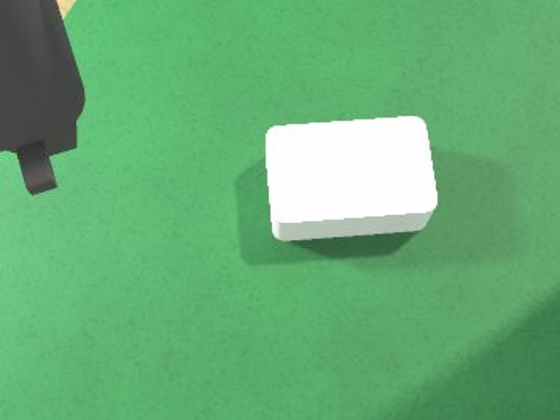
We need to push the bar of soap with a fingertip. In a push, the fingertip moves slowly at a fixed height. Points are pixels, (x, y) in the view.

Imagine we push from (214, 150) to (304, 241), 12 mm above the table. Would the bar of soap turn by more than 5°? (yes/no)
yes
